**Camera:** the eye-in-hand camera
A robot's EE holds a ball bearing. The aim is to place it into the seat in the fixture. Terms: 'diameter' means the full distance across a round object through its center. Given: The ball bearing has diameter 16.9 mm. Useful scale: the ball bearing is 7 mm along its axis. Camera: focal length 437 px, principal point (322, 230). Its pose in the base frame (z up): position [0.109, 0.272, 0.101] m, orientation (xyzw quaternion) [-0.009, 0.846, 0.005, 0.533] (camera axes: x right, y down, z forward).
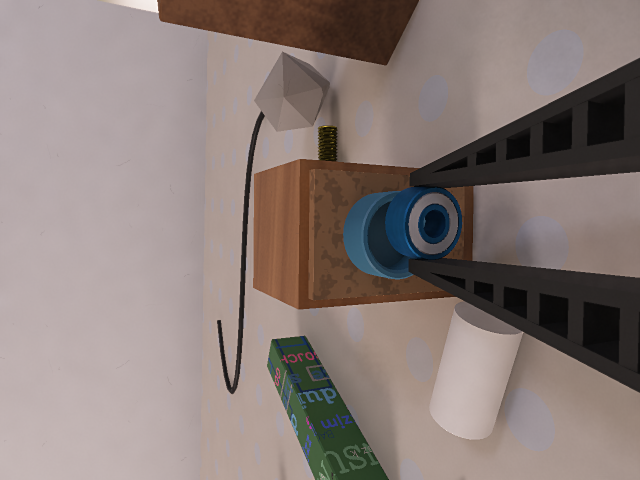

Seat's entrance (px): (400, 235)
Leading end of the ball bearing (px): (414, 221)
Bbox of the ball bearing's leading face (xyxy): [385, 186, 442, 256]
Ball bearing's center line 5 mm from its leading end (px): (428, 223)
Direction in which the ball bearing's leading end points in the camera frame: [-0.43, -0.08, 0.90]
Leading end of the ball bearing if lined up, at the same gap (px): (410, 235)
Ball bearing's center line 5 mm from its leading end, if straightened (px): (428, 222)
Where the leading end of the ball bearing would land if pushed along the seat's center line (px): (404, 221)
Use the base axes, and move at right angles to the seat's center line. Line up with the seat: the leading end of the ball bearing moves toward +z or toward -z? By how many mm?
1.1 mm +z
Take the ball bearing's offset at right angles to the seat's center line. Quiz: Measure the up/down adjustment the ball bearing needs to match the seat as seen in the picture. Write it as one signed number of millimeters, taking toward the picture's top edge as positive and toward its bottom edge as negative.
-3.4 mm
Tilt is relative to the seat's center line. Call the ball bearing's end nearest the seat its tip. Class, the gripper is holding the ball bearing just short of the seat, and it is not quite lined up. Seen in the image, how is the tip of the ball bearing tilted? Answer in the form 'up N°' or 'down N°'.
up 3°
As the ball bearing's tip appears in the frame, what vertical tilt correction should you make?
Tip tilted down
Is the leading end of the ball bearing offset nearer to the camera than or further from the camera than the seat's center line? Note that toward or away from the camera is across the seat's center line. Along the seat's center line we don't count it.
Further
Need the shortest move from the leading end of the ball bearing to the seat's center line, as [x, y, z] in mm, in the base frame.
[0.0, 3.3, 1.1]
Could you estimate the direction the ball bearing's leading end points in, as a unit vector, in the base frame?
[1.00, -0.06, 0.00]
